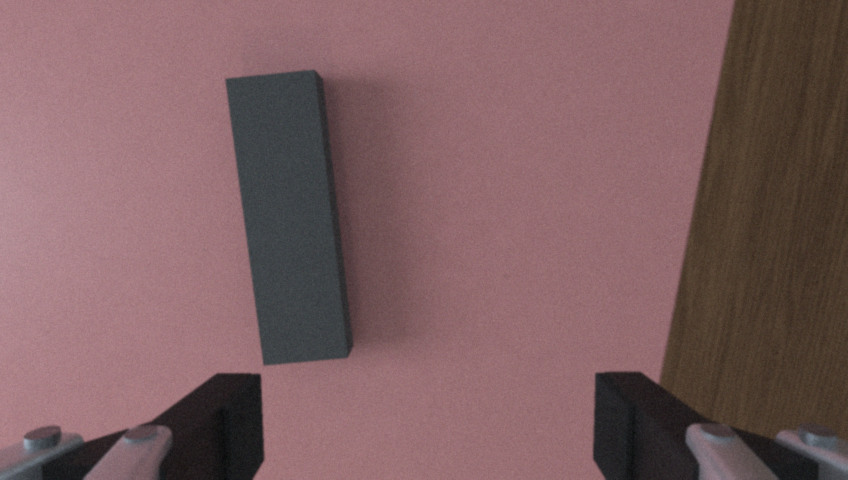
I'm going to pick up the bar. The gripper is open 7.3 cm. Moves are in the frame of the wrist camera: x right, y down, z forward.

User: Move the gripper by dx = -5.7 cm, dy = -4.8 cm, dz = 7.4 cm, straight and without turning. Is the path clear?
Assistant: Yes.

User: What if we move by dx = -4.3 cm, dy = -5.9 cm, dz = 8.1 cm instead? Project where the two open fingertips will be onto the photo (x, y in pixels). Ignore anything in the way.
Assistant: [219, 189] and [408, 188]

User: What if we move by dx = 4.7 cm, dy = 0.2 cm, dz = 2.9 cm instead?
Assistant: [463, 387] and [724, 386]
